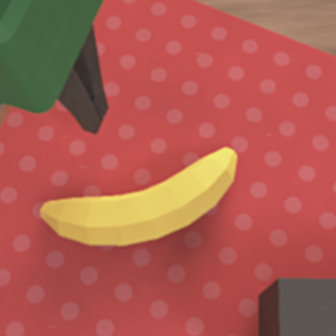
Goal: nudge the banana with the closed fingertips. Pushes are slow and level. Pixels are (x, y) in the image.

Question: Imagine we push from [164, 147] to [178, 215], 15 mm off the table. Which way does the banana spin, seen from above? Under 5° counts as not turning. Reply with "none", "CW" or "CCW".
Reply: CW

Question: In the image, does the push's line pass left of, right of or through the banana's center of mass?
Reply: Right of it

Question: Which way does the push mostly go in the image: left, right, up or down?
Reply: down
